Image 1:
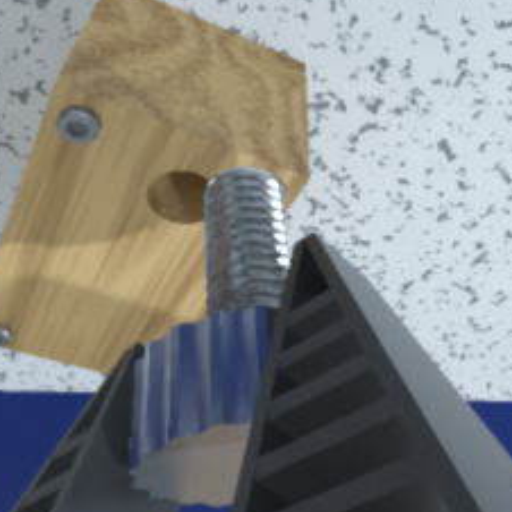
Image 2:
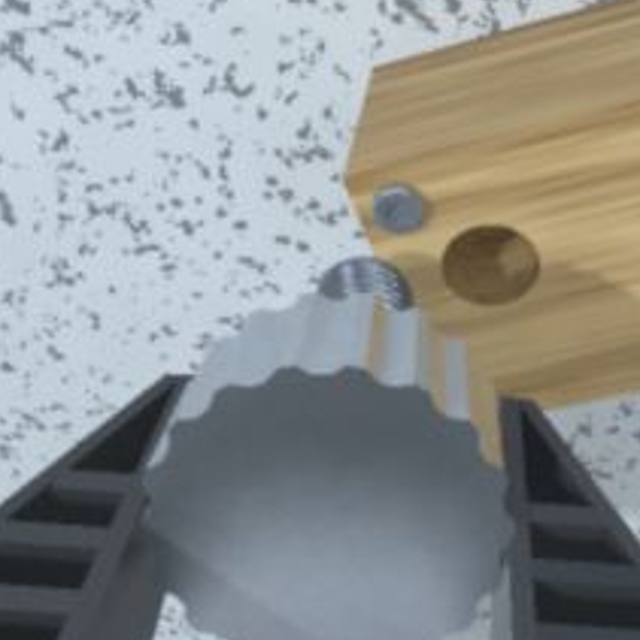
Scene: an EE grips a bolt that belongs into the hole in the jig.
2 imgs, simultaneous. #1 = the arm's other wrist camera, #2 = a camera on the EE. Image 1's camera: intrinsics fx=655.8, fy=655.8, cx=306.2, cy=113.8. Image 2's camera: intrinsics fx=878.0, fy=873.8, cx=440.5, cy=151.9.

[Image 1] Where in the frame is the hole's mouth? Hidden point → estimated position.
(183, 198)

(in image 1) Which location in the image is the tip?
(242, 189)

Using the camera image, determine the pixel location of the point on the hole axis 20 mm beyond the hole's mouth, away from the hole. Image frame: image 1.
(166, 292)

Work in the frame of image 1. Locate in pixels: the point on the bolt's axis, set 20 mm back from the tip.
(250, 308)

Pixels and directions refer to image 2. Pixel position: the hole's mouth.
(490, 266)

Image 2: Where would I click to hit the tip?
(365, 299)

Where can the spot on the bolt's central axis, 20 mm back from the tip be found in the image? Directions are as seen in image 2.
(350, 391)

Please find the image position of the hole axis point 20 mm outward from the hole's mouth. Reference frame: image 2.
(493, 372)

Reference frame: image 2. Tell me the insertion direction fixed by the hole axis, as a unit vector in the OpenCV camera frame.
[0.03, -0.46, 0.89]

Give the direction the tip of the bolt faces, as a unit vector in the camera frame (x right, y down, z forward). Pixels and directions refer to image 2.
[-0.01, -0.29, 0.96]

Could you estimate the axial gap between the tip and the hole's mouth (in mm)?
9 mm

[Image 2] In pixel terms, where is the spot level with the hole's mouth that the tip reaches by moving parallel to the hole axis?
(373, 257)

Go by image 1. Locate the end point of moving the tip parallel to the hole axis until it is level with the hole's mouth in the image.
(245, 153)

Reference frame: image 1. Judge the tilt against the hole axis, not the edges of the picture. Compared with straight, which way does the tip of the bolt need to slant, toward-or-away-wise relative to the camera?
Away from the camera

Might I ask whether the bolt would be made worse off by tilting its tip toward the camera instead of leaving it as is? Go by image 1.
Yes

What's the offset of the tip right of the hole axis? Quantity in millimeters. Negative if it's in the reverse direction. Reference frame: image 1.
9

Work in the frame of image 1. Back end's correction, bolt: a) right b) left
b

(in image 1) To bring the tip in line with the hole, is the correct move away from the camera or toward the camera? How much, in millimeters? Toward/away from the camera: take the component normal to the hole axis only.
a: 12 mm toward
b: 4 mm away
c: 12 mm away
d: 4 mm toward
c

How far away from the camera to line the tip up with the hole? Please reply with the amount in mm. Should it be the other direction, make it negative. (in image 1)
12
